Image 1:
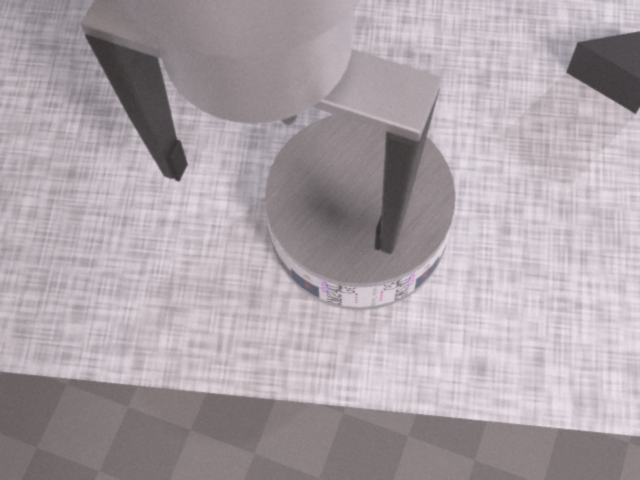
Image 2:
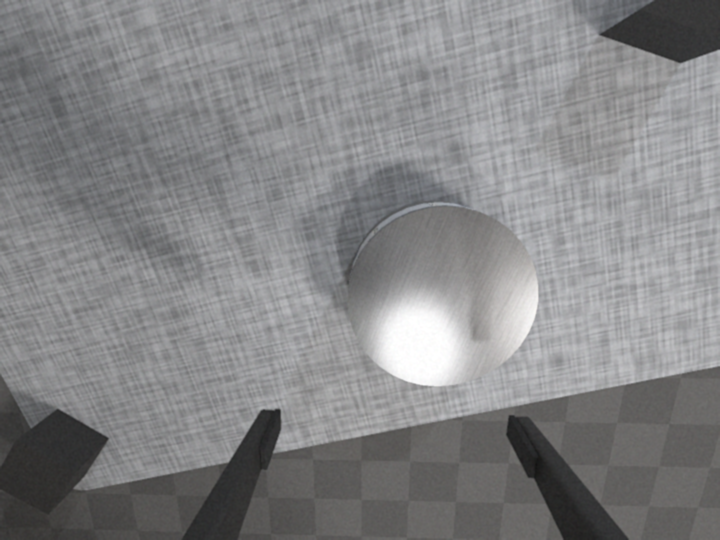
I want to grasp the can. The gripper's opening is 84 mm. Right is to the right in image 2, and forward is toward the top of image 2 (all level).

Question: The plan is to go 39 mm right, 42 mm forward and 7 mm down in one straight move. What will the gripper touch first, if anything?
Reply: Nothing
